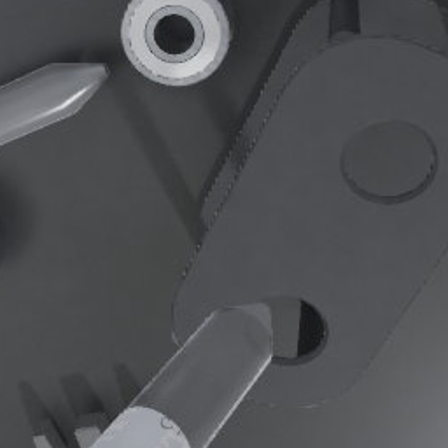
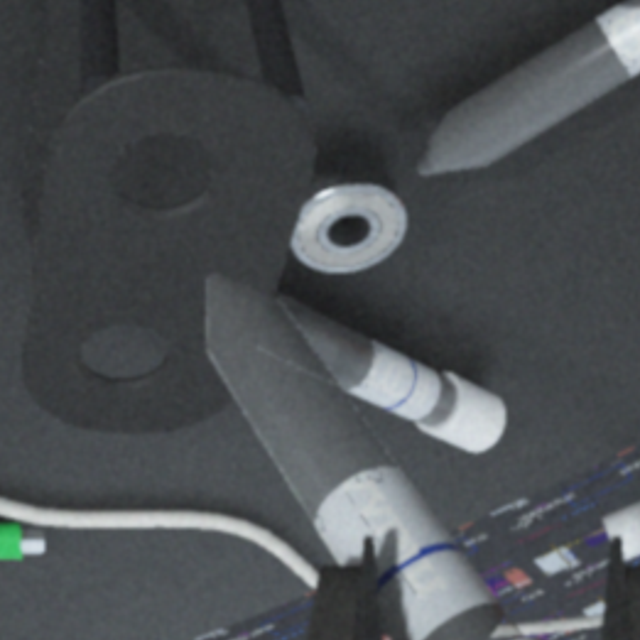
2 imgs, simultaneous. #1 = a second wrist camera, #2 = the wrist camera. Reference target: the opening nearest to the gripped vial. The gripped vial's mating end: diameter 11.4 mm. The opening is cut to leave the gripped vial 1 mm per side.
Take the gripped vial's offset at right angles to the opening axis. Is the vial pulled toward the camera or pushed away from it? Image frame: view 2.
pushed
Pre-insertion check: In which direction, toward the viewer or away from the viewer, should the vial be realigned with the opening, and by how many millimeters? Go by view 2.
Toward the viewer, 10 mm
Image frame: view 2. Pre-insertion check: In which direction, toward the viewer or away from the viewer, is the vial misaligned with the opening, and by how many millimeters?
Away from the viewer, 10 mm
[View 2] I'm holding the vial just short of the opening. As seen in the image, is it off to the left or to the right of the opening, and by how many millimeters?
To the right, 5 mm
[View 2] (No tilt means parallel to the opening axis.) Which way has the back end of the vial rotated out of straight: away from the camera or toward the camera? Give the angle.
Toward the camera, 2°
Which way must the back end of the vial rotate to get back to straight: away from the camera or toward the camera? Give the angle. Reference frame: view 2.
Away from the camera, 2°
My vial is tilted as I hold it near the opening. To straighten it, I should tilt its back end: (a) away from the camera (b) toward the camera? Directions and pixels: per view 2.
a
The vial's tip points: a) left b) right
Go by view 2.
a
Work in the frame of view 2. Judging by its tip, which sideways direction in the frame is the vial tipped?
Left
